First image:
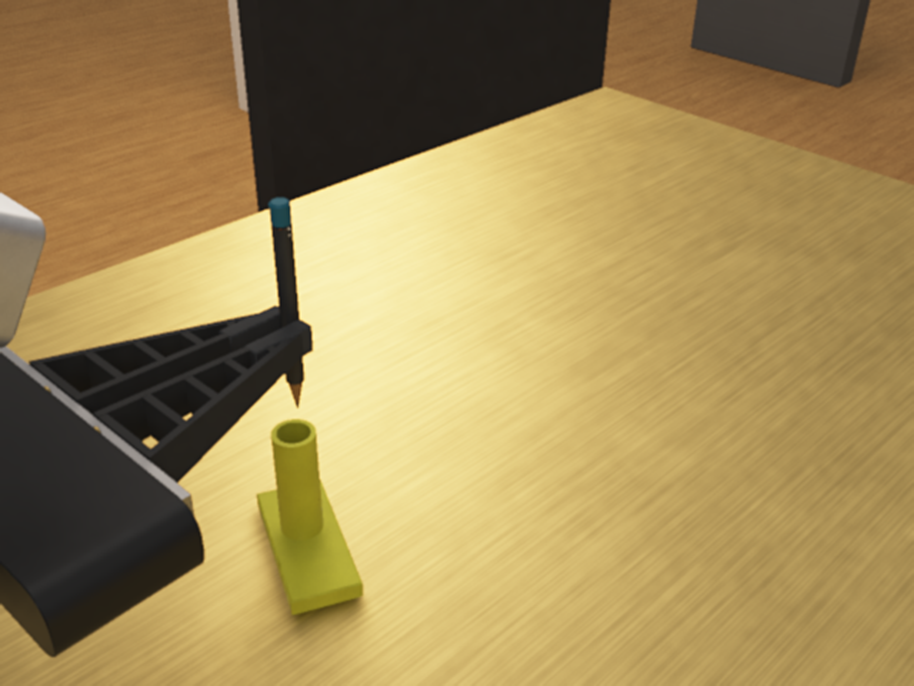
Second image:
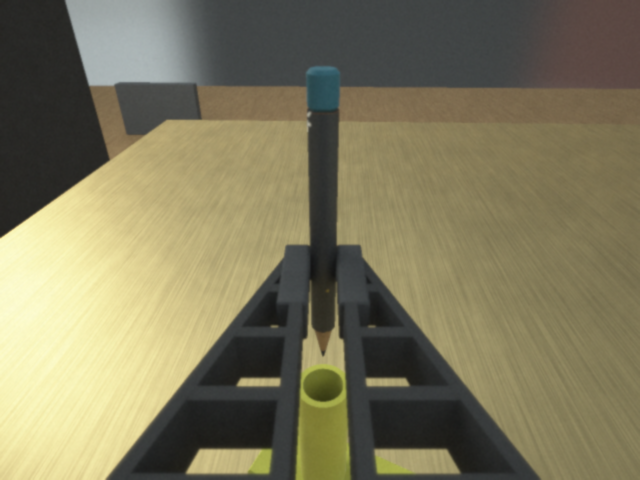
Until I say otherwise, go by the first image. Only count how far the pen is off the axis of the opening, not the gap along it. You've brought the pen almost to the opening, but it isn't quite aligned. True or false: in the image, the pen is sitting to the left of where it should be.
False
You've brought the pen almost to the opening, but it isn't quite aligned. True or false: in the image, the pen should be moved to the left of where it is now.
True
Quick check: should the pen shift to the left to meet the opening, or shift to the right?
It should shift to the left.
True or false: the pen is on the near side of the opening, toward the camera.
False
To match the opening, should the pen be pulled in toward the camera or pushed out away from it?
Pulled in
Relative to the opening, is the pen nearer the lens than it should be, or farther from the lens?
Farther
